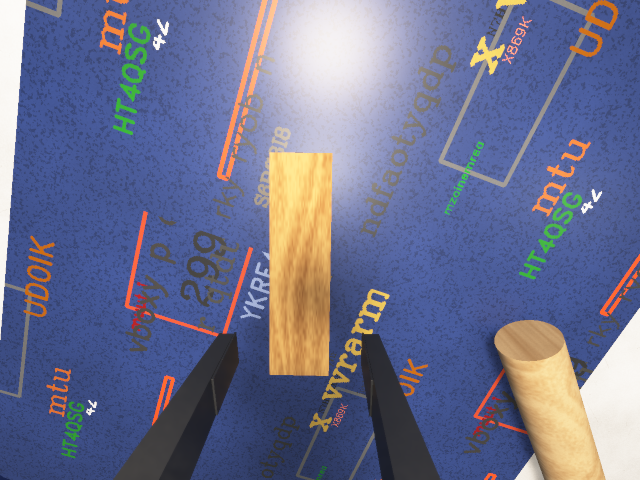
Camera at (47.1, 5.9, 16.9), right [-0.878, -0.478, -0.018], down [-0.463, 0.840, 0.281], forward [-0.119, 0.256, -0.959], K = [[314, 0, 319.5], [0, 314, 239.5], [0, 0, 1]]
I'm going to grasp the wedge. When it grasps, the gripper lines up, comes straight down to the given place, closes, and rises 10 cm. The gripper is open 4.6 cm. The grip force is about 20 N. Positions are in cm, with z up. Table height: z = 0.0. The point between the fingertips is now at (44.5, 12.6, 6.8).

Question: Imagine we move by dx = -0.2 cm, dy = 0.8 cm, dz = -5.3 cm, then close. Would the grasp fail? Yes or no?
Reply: No

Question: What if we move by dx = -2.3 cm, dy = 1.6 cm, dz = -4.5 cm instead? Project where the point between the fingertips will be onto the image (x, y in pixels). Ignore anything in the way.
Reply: (330, 336)

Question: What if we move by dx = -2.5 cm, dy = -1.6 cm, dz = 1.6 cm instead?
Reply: (388, 373)

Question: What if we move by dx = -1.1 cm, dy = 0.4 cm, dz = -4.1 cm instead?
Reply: (322, 313)

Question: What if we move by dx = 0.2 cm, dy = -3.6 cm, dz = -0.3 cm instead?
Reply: (343, 263)

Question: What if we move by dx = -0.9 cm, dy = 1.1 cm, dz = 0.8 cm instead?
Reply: (305, 393)

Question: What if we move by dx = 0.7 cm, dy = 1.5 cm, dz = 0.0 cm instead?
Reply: (265, 368)

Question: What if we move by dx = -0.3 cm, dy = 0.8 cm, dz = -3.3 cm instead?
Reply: (303, 320)

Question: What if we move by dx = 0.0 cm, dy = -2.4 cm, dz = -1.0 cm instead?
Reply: (329, 284)
